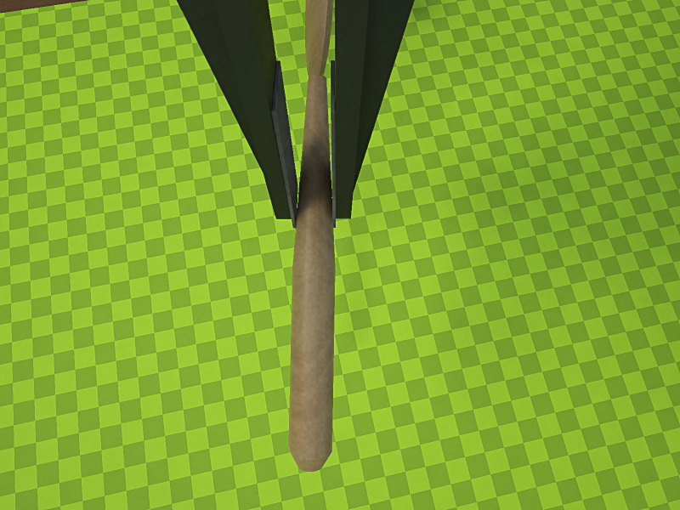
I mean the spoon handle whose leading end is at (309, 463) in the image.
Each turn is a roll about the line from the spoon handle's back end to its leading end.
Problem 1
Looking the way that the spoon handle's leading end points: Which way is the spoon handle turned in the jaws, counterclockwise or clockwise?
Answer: counterclockwise

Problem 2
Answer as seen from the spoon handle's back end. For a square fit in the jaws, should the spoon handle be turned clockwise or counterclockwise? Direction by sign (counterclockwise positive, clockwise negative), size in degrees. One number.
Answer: -12
